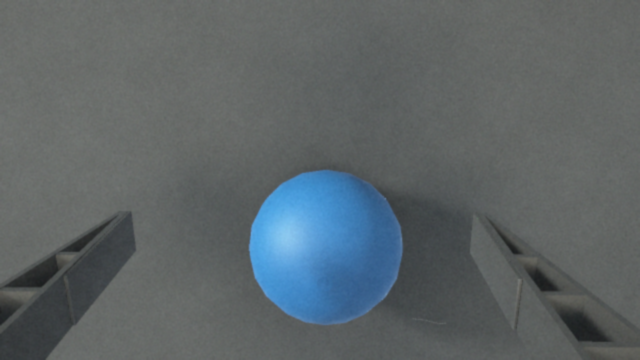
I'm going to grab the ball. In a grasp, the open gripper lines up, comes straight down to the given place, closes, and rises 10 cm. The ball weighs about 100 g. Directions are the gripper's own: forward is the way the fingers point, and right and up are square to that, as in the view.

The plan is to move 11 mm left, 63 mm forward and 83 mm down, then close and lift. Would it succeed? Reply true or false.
false
